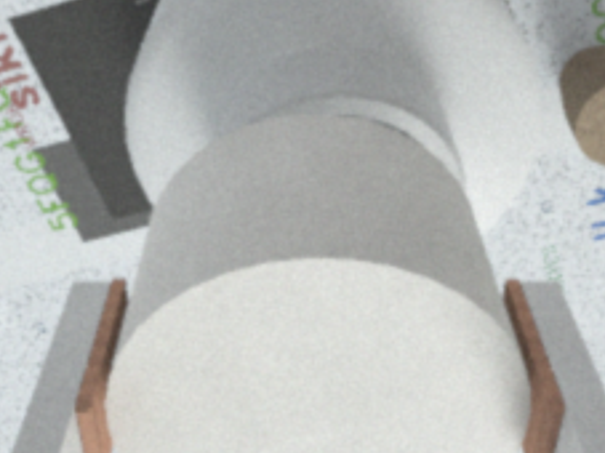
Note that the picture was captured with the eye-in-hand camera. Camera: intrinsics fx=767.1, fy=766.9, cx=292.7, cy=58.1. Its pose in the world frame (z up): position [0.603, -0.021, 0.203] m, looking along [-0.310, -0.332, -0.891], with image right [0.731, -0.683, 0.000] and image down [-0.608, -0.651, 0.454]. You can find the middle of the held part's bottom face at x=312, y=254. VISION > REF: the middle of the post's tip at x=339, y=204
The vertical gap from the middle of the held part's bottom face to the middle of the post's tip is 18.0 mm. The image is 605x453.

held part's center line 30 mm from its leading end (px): x=317, y=413
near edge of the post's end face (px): x=334, y=98
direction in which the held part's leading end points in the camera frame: [0.00, -0.45, 0.89]
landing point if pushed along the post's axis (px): x=310, y=187
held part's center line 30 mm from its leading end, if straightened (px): x=317, y=413
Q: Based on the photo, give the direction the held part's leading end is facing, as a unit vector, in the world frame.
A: [0.00, 0.00, -1.00]
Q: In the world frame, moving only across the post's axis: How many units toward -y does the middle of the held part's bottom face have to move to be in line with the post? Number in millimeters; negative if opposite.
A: 6.5
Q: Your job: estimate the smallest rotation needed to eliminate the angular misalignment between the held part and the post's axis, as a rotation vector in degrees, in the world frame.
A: [0, 0, 0]
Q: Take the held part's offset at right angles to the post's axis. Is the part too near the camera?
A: Yes
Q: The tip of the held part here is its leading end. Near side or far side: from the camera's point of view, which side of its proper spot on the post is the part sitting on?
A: Near side
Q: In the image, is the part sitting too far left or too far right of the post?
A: Left
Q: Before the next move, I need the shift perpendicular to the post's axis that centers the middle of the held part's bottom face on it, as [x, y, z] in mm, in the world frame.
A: [1.4, -6.5, 0.0]
